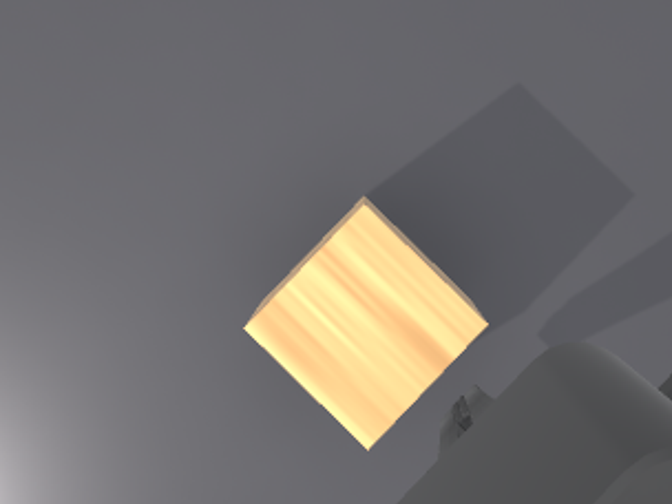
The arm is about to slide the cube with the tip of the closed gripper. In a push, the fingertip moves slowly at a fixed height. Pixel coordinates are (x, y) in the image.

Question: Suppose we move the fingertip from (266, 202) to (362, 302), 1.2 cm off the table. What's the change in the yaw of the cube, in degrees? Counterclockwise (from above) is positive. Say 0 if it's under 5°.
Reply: 0
